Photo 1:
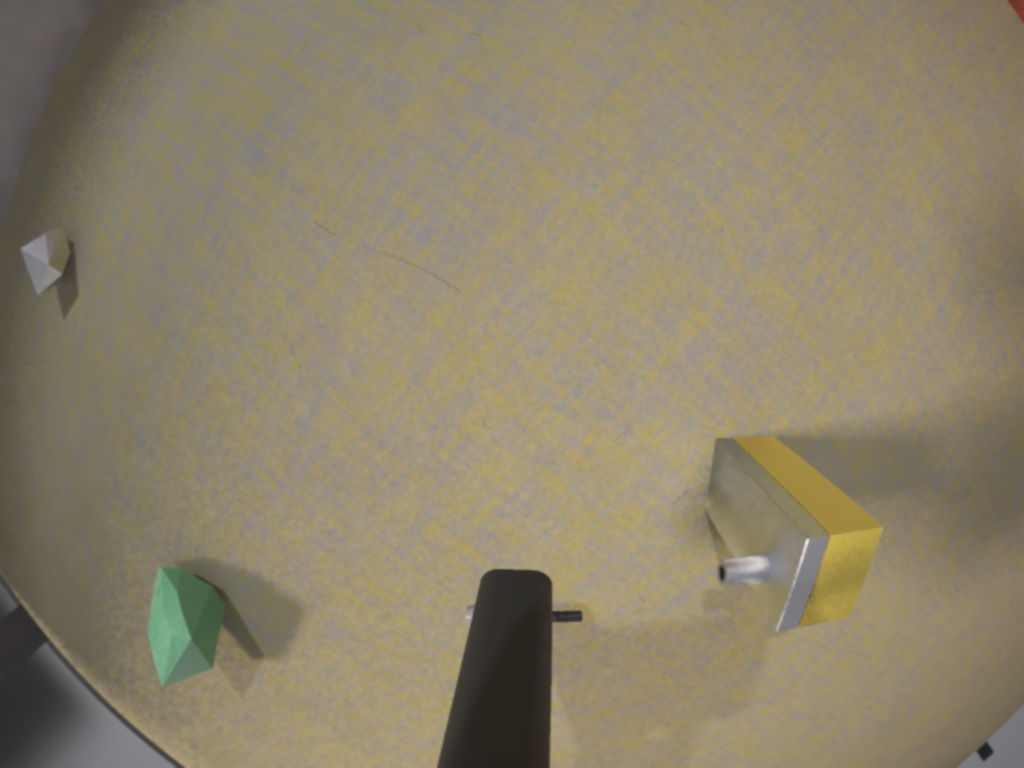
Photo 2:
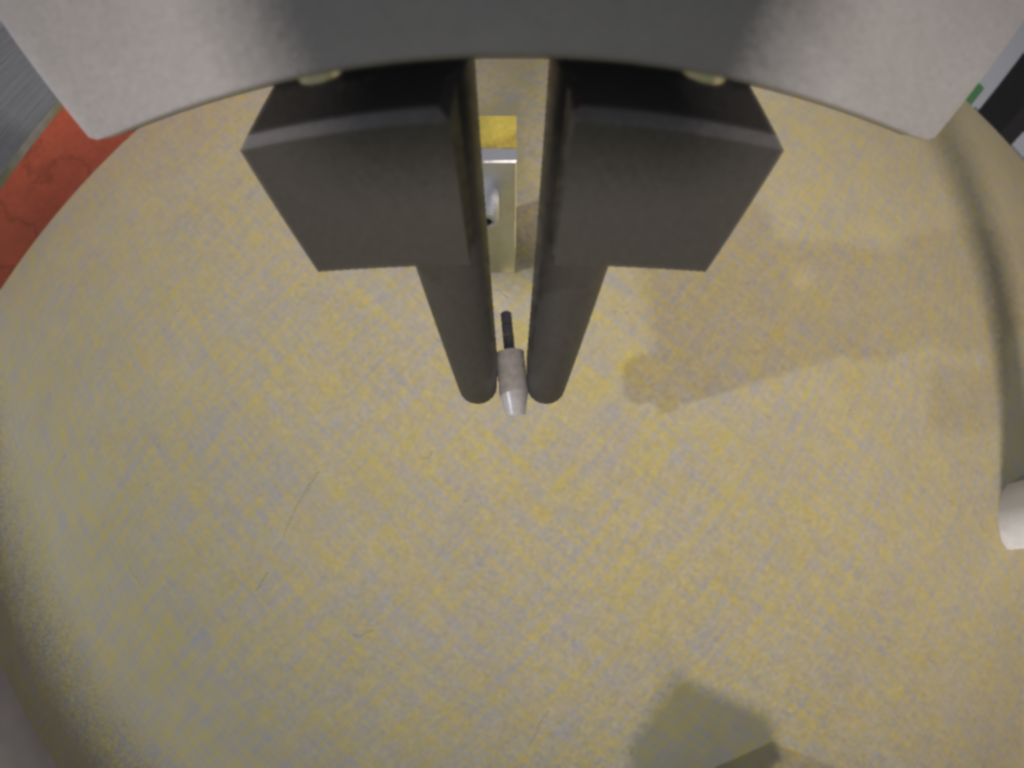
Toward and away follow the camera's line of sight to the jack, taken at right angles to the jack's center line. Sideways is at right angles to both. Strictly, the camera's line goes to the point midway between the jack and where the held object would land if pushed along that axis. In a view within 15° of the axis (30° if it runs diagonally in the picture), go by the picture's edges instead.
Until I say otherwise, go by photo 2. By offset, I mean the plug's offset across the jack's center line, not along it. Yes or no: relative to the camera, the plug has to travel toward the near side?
No
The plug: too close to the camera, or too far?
Too close
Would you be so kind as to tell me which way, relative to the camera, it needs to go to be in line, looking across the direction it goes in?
Away from the camera
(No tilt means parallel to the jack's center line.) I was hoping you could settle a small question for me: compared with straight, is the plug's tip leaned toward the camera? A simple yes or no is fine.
Yes
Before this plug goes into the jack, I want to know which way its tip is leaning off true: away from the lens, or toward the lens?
Toward the lens
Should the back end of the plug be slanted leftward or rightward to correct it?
It should be slanted leftward.
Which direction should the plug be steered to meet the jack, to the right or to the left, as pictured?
It should be steered to the left.
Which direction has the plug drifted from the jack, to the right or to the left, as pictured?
It has drifted to the right.
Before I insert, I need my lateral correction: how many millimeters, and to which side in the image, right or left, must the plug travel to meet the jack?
7.3 mm, left
